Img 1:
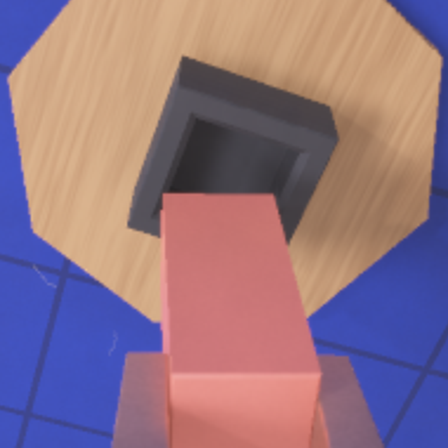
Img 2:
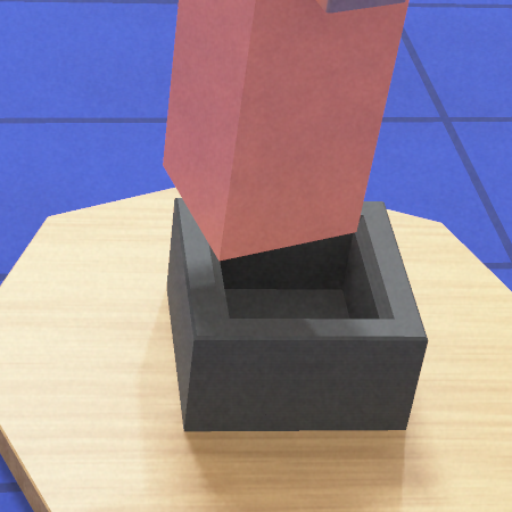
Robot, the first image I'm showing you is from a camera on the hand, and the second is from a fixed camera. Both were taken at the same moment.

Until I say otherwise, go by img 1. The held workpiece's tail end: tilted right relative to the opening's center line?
yes
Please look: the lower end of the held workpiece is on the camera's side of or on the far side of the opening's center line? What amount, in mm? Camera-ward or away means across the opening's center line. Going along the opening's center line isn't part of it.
far side, 6.2 mm
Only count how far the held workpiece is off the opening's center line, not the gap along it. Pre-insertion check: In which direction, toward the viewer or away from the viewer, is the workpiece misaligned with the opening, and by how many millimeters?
Away from the viewer, 6.2 mm
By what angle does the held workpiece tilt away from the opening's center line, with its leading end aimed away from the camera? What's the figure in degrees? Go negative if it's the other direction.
-2
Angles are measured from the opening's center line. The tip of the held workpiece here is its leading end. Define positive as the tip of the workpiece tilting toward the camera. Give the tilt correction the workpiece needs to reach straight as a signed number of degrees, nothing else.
-2
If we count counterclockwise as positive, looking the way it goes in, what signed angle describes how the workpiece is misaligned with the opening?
17°
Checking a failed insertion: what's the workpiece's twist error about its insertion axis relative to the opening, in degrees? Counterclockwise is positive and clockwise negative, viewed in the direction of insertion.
17°
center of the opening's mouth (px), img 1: (228, 185)
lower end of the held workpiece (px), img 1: (214, 240)
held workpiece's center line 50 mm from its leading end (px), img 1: (240, 420)
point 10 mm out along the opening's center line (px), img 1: (229, 209)
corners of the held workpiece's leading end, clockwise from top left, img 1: (162, 192), (273, 193), (264, 285), (160, 284)
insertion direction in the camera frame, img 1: [0.07, -0.51, 0.86]
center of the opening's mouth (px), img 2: (295, 264)
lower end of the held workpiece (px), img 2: (258, 200)
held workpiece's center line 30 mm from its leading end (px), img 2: (287, 16)
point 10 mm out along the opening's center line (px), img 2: (305, 207)
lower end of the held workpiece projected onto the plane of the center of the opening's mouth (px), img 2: (249, 262)
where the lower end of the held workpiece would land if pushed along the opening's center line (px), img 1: (215, 213)
